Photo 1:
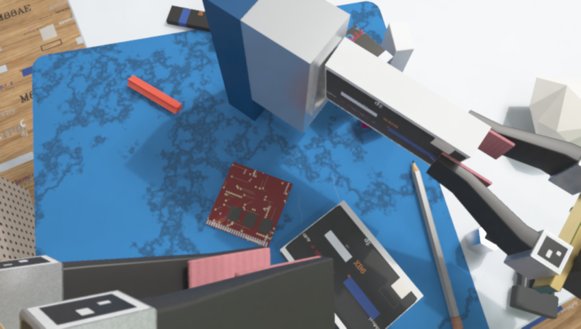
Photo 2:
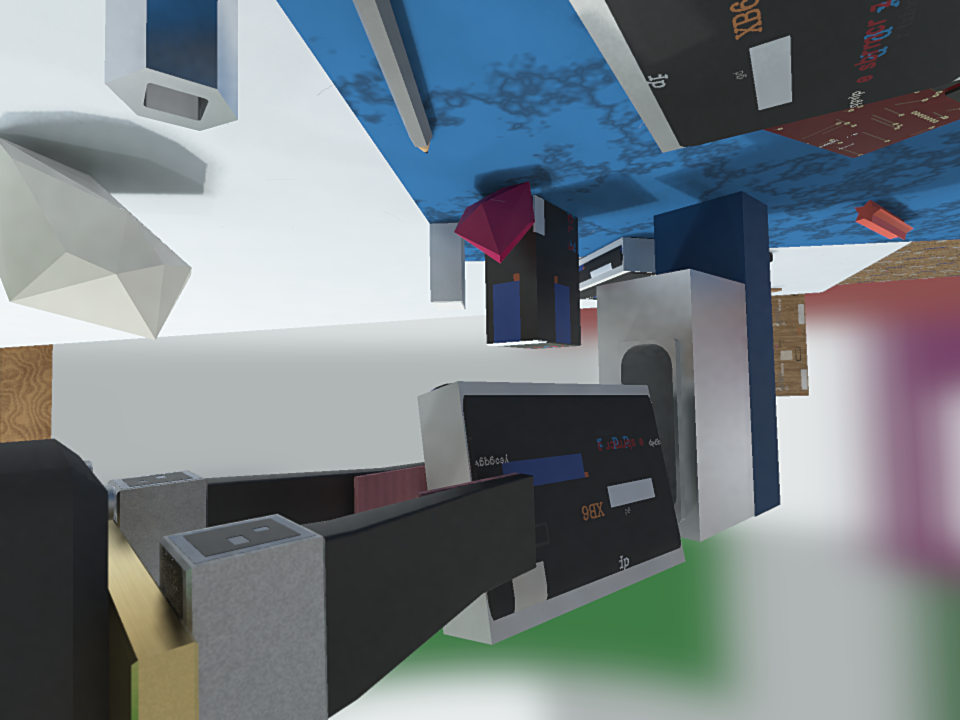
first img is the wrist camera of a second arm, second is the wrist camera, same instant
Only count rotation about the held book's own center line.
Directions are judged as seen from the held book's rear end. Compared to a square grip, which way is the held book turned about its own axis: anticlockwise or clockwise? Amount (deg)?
12.4° anticlockwise
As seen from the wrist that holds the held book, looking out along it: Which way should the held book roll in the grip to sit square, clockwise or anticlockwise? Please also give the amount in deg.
12.4° clockwise
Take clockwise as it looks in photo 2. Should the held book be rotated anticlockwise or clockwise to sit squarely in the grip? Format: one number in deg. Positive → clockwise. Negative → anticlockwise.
12.4
